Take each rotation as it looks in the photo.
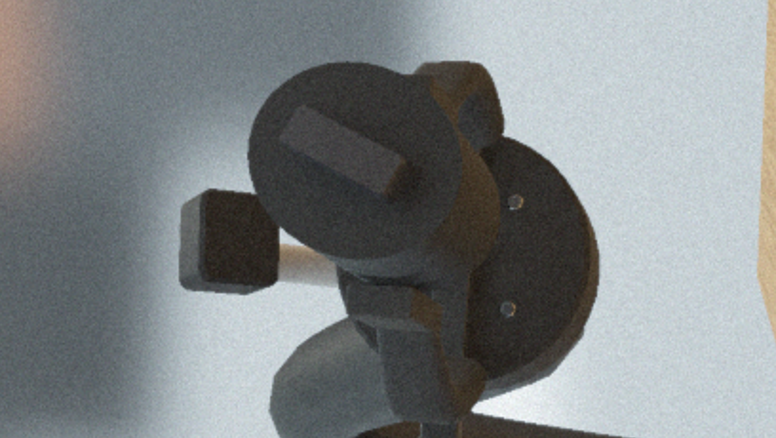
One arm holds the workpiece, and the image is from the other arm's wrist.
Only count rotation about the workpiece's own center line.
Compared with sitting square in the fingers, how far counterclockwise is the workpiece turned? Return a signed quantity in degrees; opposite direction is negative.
-26

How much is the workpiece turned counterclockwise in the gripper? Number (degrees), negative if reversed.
-26
